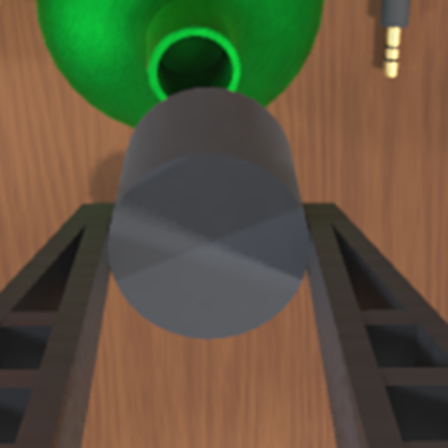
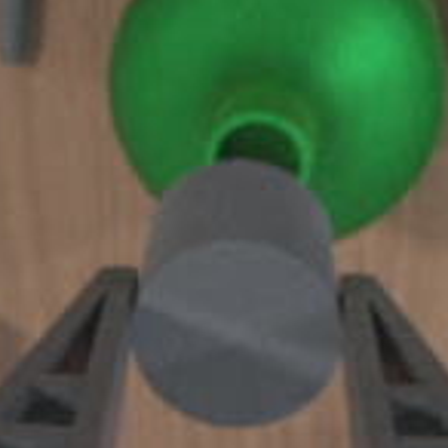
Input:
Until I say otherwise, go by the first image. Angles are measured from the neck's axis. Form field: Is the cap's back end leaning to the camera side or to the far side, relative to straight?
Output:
The back end leans 4° to the camera side.

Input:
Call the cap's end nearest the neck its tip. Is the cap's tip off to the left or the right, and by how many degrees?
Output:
The right, 4°

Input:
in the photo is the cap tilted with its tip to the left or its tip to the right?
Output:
right

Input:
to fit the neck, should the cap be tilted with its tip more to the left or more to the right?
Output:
left
